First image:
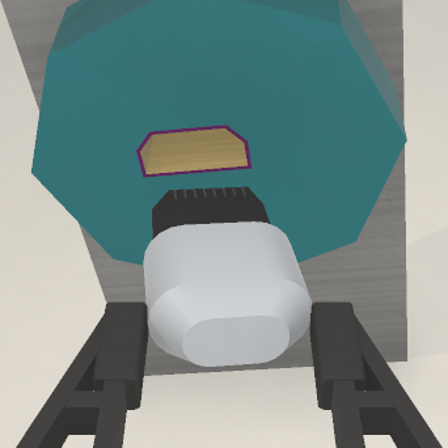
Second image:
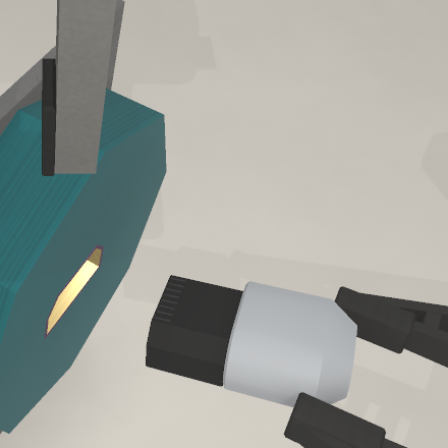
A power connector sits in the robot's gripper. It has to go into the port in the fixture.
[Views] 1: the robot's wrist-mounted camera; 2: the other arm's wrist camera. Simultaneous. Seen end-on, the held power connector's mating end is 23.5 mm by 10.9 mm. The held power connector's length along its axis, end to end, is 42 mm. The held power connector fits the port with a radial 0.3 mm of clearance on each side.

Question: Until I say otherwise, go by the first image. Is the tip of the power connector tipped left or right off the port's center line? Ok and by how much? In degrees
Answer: Left, 8°

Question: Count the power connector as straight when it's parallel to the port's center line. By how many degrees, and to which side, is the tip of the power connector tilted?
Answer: 8° to the left

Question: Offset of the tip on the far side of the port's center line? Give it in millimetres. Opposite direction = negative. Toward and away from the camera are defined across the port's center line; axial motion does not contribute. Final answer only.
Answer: -1.0

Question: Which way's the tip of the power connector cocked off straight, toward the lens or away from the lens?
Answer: Away

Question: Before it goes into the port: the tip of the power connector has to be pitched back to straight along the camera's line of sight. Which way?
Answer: Toward the lens

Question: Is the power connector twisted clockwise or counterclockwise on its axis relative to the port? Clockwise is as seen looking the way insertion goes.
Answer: Clockwise
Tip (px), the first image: (208, 210)
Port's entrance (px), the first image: (192, 151)
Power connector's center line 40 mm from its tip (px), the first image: (234, 333)
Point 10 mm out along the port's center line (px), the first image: (189, 179)
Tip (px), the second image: (160, 314)
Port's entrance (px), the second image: (75, 285)
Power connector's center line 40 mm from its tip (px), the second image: (341, 358)
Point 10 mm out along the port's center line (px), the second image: (111, 306)
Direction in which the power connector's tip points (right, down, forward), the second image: [-0.92, -0.17, 0.35]
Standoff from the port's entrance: 20.3 mm
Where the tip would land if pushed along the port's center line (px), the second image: (85, 272)
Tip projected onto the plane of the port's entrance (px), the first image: (213, 149)
